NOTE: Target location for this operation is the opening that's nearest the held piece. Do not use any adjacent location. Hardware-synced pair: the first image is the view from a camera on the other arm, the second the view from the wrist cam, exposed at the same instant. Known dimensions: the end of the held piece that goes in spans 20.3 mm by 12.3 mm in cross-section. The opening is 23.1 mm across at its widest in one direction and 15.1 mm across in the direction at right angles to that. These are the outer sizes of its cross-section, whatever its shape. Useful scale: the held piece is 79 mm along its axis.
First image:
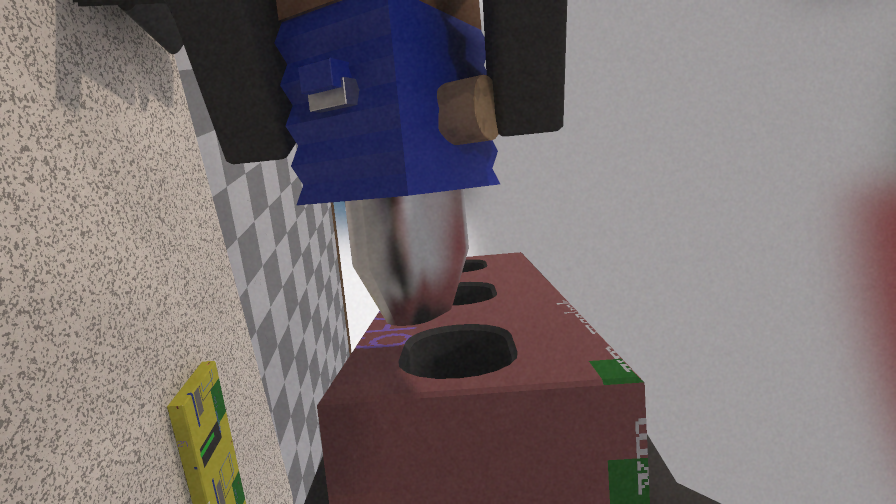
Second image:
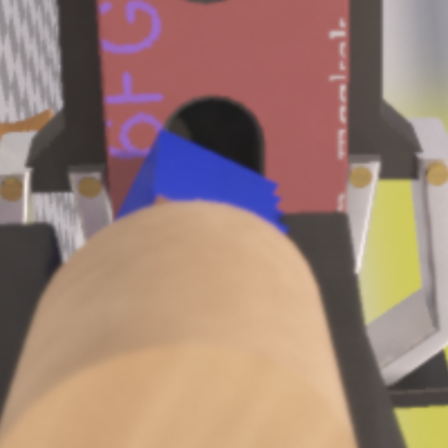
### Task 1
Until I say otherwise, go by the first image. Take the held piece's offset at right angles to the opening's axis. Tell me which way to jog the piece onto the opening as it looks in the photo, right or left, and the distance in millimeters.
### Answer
Right, 5 millimeters

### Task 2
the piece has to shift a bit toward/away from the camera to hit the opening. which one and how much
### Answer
away, 1 mm

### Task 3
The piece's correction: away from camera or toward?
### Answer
Away from the camera.

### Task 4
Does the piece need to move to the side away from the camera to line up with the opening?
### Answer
Yes
